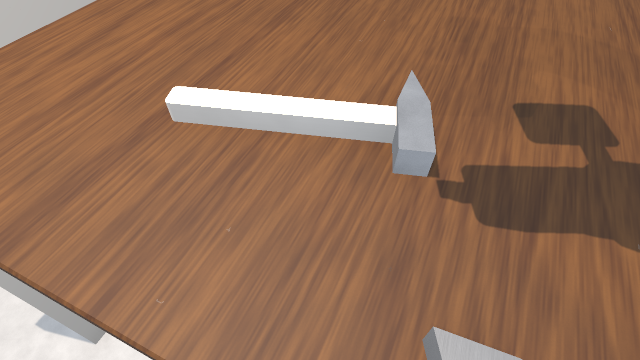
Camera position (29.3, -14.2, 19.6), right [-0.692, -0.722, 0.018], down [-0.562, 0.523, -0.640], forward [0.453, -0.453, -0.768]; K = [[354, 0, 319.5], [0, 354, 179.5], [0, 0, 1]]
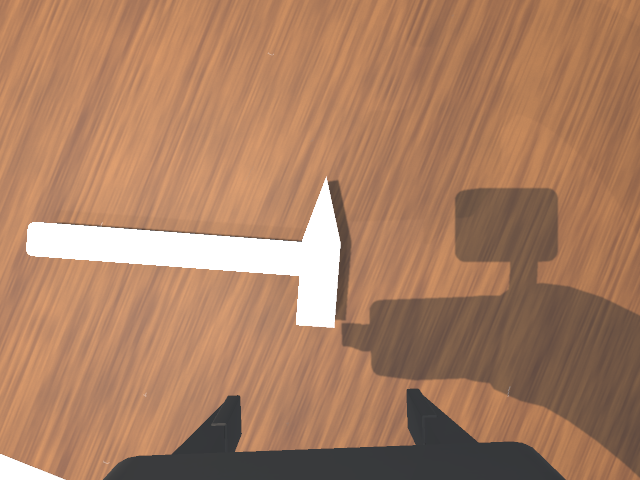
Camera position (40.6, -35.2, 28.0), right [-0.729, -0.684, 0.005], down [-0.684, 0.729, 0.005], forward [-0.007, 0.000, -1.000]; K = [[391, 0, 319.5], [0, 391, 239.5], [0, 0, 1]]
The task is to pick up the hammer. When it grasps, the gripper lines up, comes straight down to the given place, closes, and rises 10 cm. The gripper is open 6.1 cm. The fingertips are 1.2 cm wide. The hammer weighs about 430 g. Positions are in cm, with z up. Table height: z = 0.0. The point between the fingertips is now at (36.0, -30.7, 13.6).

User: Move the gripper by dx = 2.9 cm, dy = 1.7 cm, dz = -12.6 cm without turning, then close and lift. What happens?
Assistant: A finger hits the hammer on the way in.

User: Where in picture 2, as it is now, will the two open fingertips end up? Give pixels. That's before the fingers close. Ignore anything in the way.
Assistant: (228, 321) and (317, 318)

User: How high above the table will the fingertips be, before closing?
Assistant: 1.0 cm

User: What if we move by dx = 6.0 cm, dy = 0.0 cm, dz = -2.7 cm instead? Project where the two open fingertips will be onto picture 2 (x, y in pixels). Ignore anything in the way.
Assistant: (152, 292) and (292, 287)

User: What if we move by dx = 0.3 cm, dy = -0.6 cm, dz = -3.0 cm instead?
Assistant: (259, 368) and (396, 363)

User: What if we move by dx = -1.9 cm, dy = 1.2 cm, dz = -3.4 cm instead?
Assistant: (269, 428) and (402, 422)

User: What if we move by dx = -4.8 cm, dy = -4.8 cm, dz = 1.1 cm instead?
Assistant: (435, 421) and (612, 415)

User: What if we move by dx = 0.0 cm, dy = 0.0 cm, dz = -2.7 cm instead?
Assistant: (253, 386) and (392, 381)

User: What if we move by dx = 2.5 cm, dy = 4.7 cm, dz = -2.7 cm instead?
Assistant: (138, 426) and (278, 421)

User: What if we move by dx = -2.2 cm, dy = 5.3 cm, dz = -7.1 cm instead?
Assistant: (229, 454) and (340, 450)
